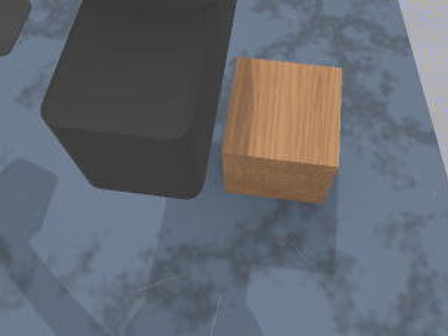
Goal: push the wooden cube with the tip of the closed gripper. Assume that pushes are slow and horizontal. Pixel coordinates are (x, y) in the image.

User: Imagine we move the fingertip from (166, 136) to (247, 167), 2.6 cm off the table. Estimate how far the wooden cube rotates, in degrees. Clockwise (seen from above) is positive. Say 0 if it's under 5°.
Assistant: -11
